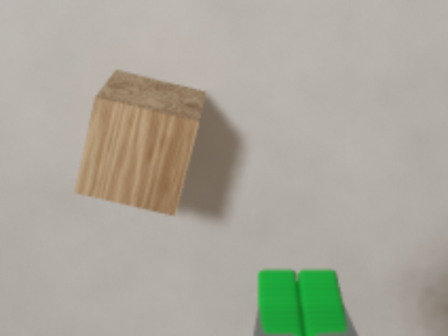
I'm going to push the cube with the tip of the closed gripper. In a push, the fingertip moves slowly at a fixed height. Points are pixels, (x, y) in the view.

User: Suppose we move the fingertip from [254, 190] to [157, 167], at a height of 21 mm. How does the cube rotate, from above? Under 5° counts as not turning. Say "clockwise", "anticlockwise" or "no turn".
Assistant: clockwise
